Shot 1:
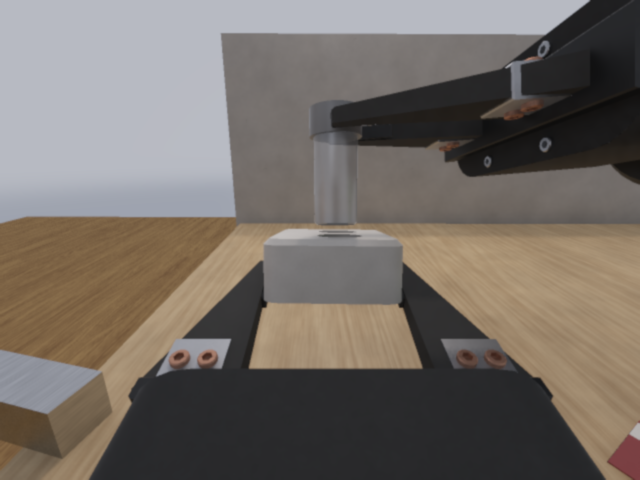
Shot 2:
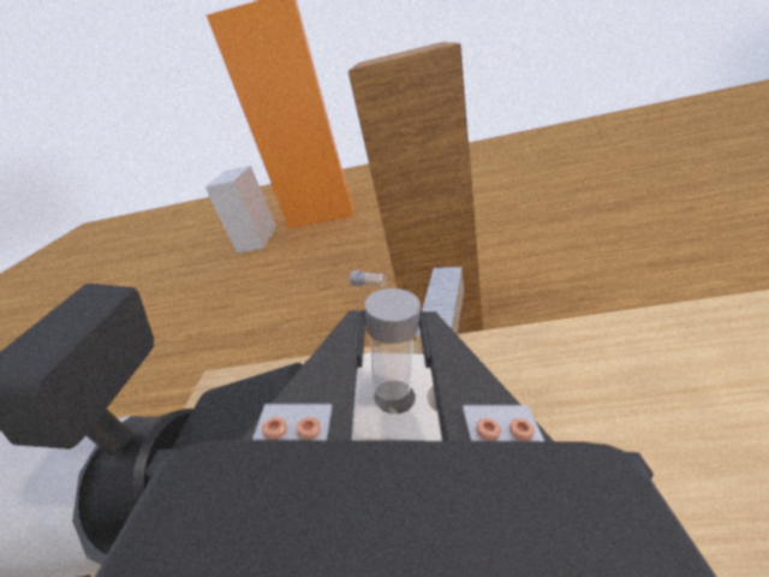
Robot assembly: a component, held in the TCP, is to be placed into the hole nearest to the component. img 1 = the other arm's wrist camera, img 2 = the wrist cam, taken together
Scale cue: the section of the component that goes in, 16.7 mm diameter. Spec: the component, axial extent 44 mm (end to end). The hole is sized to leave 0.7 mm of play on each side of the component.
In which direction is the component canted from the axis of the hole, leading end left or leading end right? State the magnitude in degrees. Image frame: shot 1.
Right, 1 degree
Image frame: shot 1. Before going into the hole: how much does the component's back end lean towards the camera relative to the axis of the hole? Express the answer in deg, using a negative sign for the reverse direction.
0
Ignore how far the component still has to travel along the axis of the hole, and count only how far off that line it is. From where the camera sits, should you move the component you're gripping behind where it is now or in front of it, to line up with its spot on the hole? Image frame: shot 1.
Behind
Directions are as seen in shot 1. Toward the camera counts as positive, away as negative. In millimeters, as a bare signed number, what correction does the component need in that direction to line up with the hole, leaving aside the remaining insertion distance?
-1.7
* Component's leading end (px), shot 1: (335, 224)
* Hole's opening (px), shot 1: (339, 235)
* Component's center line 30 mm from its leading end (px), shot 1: (335, 146)
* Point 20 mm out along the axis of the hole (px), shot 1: (340, 185)
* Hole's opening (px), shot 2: (394, 396)
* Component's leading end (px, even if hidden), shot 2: (391, 386)
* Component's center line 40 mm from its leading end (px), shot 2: (392, 312)
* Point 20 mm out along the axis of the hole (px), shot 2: (395, 363)
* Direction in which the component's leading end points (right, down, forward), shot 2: [0.00, 0.83, 0.55]
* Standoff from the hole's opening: 4.5 mm
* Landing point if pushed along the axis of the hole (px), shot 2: (391, 393)
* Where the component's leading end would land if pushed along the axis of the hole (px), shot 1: (335, 235)
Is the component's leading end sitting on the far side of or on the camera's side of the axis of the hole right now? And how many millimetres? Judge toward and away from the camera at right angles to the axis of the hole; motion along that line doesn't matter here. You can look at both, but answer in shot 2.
Far side, 1.7 mm
